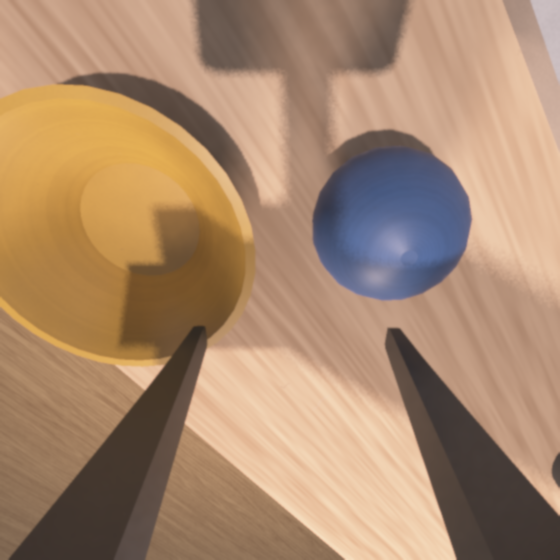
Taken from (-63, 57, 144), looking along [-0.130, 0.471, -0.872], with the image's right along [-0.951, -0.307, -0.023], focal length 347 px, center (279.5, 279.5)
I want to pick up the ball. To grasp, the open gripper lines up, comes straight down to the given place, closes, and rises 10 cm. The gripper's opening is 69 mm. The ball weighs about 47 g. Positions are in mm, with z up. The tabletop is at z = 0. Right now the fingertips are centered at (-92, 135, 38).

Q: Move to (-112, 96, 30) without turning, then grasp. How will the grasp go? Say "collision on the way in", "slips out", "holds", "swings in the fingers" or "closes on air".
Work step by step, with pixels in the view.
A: Open fingertips: (288, 251) and (481, 252)
Their height above the table: 30 mm
Way in: clear.
The fingers overlap it by 23 mm from their tips.
Width at the pads: 51 mm
Once gripped, the pads press on it about 15° from head-on.
Weight: about 47 g
Center of mass: (386, 225), 9 mm horizontally from the middle of where it's gripped
The pads can hold that.
Answer: holds
